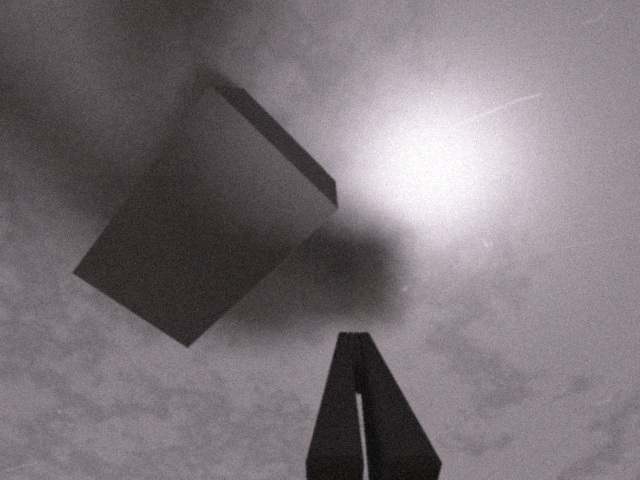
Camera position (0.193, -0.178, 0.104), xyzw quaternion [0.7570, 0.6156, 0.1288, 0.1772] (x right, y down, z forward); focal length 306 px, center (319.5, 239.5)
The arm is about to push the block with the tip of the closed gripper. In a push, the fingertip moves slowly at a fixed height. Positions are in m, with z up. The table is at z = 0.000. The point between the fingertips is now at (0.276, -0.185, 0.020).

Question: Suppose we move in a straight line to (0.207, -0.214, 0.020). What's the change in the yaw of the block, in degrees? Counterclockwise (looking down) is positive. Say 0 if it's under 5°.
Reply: 46
